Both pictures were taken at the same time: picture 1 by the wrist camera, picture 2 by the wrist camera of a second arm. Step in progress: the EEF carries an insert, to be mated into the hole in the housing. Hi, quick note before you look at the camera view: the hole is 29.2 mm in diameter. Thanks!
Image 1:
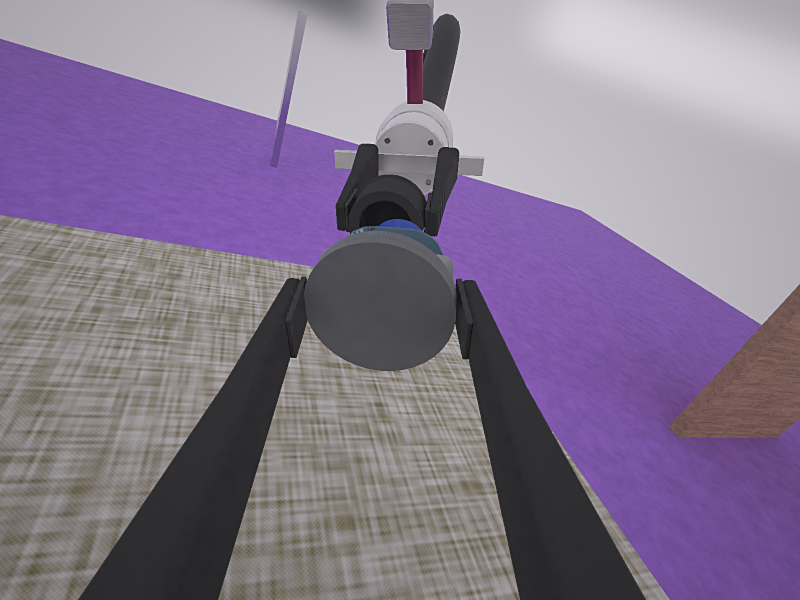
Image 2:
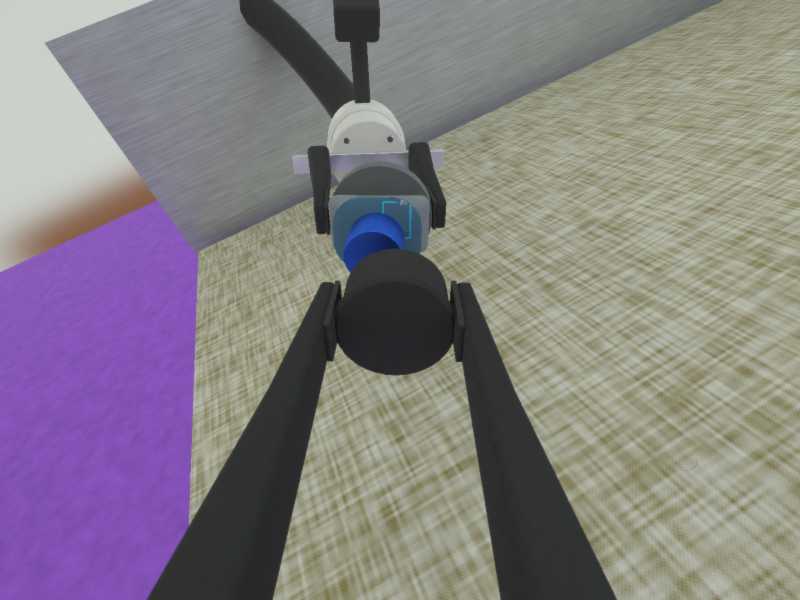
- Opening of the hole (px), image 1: (385, 227)
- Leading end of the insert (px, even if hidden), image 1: (399, 245)
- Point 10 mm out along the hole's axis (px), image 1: (382, 234)
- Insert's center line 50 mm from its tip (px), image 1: (382, 299)
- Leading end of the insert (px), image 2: (373, 258)
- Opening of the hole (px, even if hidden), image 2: (396, 294)
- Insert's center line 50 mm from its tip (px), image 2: (380, 217)
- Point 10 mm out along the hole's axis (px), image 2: (396, 282)
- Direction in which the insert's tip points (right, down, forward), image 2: [-0.04, 0.54, -0.84]
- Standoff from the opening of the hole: 26.5 mm
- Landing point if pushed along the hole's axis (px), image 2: (369, 288)
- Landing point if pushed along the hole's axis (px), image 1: (405, 224)

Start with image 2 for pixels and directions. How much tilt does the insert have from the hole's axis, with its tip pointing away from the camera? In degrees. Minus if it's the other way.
0

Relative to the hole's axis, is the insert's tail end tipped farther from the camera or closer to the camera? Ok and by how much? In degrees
0°

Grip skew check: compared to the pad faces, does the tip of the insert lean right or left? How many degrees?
Left, 8°

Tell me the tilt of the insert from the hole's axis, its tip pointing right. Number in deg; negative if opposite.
-1

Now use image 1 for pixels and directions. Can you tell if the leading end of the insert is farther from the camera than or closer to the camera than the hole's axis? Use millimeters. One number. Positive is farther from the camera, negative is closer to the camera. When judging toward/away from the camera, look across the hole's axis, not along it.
-5.5

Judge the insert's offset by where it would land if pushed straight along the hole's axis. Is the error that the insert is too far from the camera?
No
